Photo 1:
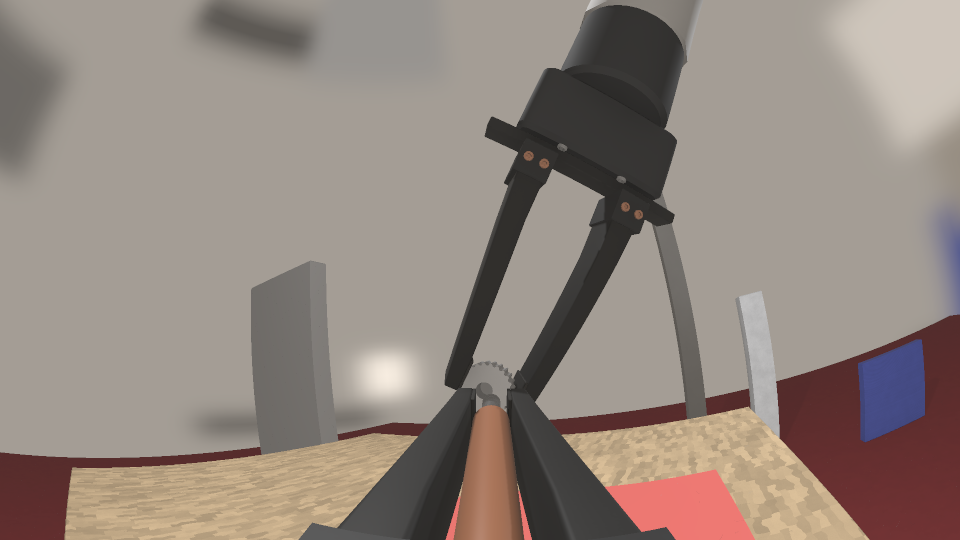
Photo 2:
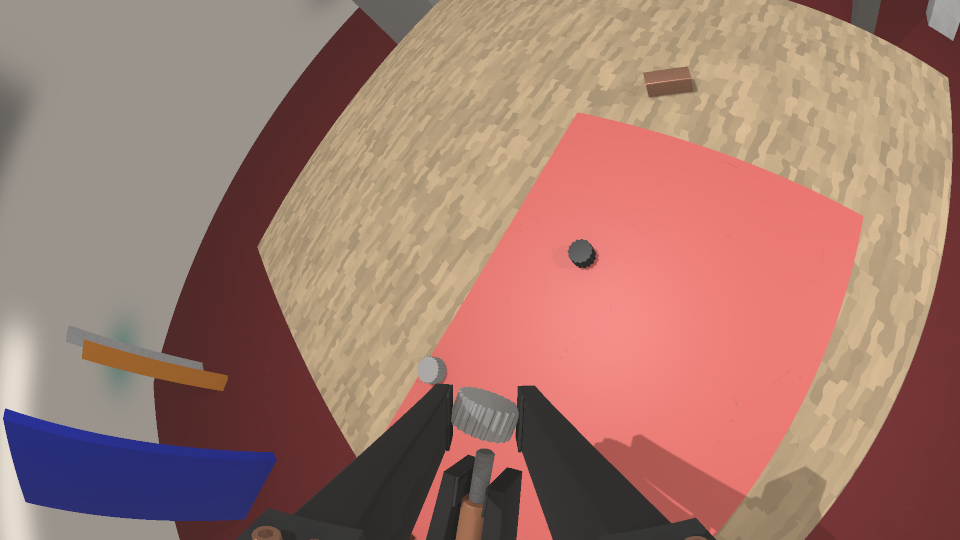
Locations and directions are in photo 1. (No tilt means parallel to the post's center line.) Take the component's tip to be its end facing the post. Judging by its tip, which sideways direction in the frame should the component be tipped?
Right
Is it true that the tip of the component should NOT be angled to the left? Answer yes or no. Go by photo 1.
yes
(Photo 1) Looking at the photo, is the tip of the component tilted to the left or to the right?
To the left.
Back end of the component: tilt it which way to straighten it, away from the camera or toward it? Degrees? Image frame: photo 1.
Toward the camera, 5°
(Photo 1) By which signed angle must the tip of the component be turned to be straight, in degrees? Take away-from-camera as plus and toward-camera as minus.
+5°
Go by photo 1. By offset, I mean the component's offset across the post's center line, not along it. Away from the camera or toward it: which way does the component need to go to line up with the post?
away
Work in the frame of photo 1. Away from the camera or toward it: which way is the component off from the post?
toward
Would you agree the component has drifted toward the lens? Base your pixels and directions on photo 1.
Yes
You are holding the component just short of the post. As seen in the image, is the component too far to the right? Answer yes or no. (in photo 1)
No
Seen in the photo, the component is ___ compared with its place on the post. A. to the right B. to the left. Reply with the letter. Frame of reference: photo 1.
B
